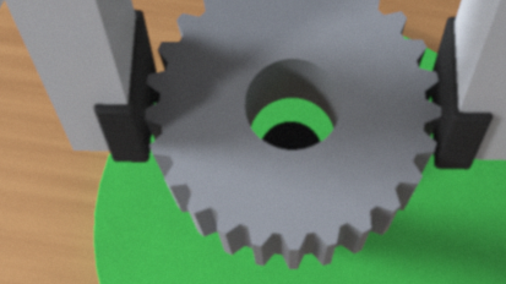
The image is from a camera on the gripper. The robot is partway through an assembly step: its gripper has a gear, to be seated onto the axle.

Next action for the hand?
It's lined up and straight, so slide it straight on.
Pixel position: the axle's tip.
(290, 151)
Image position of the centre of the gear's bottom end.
(292, 139)
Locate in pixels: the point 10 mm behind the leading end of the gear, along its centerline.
(292, 121)
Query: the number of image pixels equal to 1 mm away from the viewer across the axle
4.8
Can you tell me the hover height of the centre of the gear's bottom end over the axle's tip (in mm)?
7.9
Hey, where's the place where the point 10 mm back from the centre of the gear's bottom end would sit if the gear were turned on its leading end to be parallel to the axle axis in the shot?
(292, 121)
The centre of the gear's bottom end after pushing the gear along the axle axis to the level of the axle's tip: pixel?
(291, 151)
